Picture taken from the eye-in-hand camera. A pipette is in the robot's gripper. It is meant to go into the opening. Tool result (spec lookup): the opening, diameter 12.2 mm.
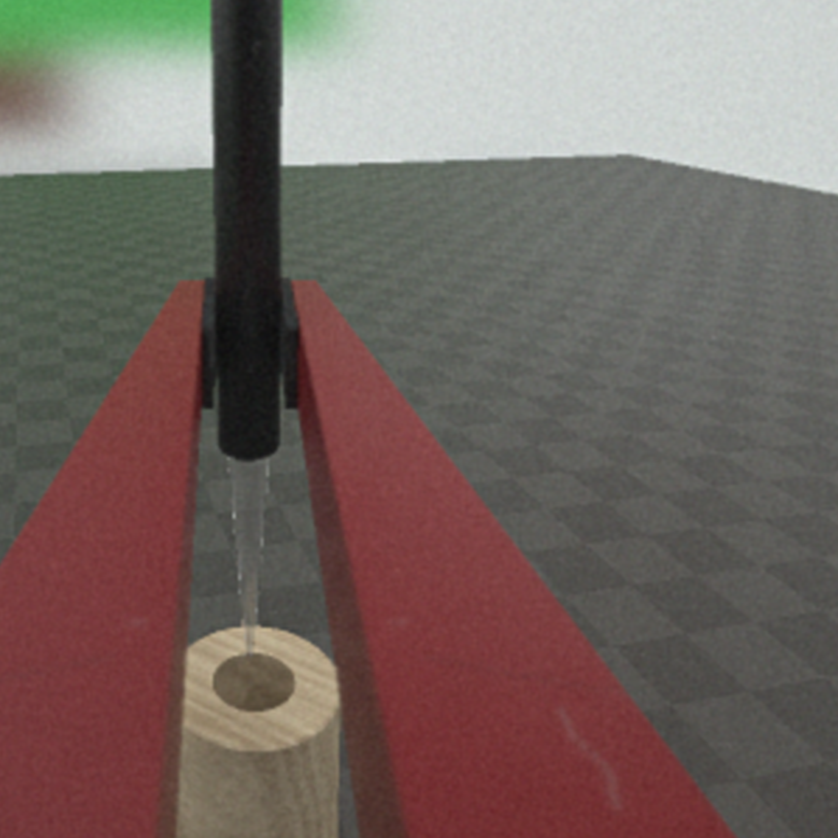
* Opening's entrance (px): (253, 681)
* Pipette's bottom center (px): (249, 653)
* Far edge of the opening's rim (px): (253, 653)
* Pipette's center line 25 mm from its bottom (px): (249, 512)
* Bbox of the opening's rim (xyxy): [212, 653, 295, 711]
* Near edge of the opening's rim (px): (253, 712)
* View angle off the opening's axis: 51 deg
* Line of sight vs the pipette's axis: 45 deg
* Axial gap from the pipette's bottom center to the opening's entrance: 2.5 mm
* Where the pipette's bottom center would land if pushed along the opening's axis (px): (249, 668)
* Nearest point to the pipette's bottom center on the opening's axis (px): (253, 665)

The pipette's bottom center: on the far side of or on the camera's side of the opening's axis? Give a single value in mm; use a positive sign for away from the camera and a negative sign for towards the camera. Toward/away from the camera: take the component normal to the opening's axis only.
2.6

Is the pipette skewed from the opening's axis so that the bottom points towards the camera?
No

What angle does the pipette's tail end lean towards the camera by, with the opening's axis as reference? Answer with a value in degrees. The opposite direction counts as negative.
8

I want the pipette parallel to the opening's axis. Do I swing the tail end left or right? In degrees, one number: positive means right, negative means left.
0
